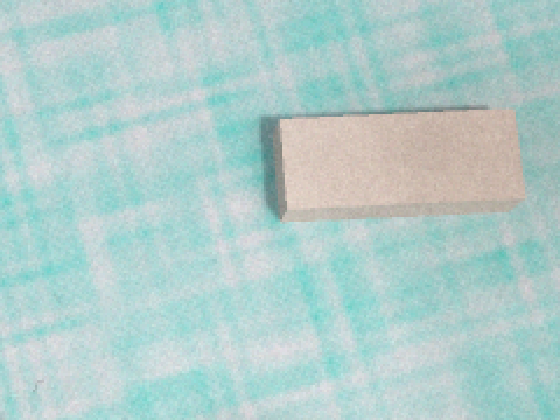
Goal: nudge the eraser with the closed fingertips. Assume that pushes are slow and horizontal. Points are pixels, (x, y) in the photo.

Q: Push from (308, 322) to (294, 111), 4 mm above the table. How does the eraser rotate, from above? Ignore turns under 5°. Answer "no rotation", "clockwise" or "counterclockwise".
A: clockwise
